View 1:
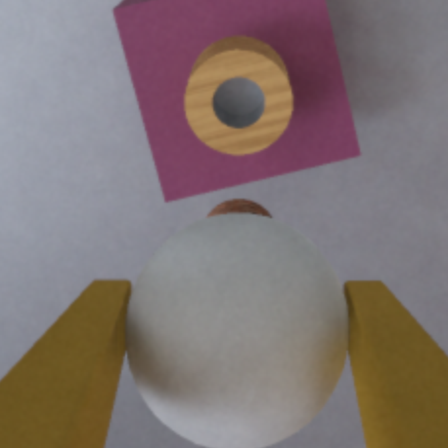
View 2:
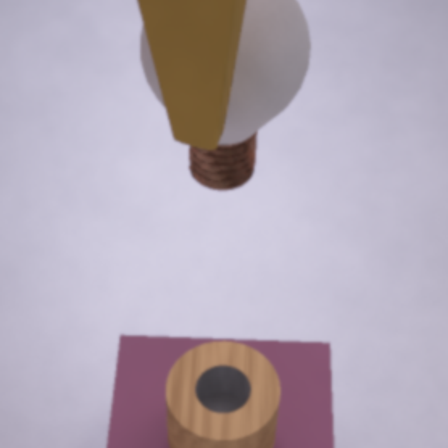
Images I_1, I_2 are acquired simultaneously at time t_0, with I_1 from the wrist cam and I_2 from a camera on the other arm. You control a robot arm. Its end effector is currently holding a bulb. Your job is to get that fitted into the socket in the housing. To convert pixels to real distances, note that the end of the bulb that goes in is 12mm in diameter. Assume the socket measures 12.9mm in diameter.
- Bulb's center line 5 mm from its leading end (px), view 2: (222, 148)

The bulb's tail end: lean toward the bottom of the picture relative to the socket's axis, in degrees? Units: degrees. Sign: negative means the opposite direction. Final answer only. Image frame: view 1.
0
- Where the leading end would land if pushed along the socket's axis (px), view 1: (240, 109)
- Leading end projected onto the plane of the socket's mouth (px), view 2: (216, 389)
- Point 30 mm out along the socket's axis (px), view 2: (226, 311)
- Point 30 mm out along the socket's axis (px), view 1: (237, 139)
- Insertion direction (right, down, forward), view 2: [-0.04, 0.67, 0.74]
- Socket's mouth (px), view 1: (238, 102)

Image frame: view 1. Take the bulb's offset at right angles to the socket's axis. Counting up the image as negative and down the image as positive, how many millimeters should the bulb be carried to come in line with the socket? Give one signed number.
-1.6 mm

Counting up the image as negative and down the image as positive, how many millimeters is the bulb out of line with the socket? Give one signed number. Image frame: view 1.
+1.6 mm
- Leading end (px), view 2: (222, 168)
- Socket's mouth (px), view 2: (223, 388)
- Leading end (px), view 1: (239, 233)

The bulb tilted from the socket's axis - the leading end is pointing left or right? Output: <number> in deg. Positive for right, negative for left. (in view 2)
0

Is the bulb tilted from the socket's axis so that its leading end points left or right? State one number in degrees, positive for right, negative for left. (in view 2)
0

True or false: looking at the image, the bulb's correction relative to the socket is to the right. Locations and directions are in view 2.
True

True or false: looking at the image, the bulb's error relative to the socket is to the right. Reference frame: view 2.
False
